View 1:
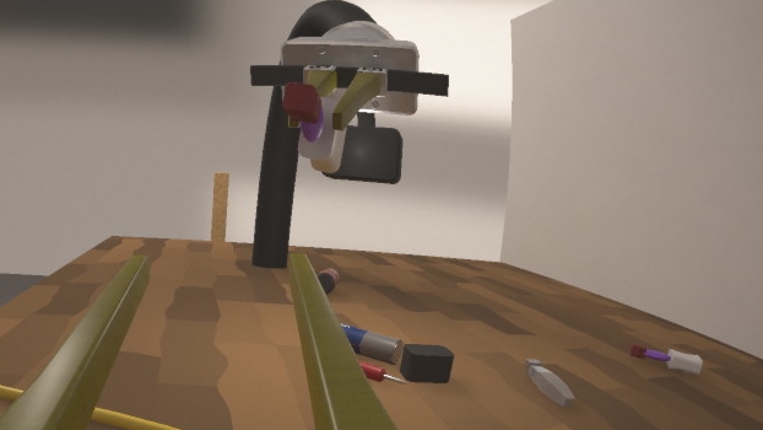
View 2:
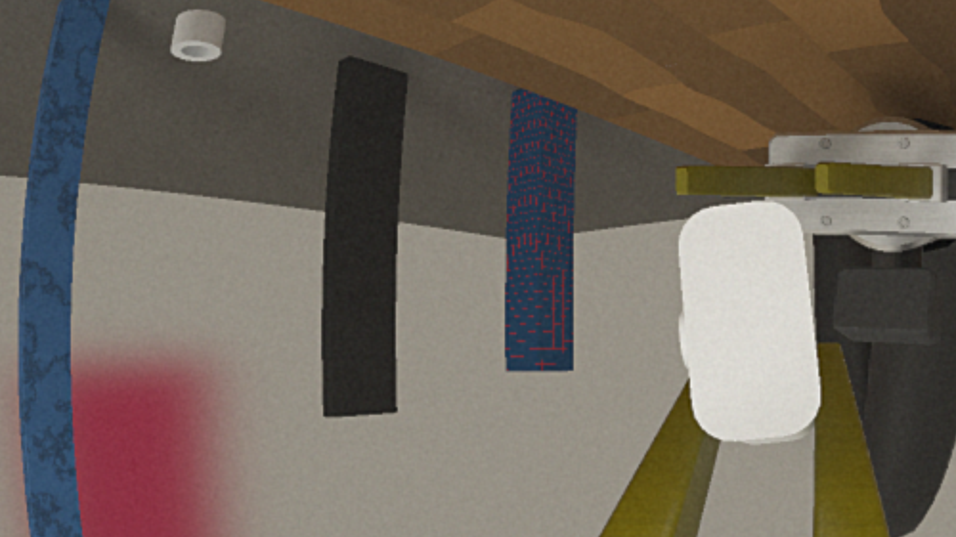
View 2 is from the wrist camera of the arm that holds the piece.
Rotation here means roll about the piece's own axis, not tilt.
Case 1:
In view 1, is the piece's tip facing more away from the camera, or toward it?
Toward
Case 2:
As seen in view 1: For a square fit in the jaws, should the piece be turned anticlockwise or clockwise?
Anticlockwise
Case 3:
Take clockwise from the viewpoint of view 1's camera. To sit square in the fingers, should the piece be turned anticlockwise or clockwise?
Anticlockwise
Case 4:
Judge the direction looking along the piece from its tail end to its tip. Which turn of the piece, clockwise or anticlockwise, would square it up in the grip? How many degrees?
Clockwise, 6 deg
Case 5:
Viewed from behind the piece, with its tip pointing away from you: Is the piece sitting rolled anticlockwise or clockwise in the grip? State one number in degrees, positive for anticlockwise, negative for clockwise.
6
